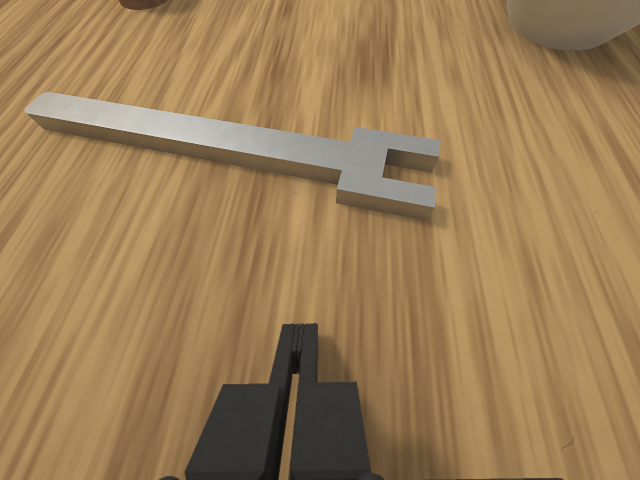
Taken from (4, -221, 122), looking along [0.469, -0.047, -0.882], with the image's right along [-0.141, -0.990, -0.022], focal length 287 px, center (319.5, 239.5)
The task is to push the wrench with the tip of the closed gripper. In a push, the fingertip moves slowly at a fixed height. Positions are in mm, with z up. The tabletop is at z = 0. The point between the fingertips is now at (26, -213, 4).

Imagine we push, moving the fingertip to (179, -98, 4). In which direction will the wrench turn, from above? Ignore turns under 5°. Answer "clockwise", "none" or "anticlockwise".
clockwise
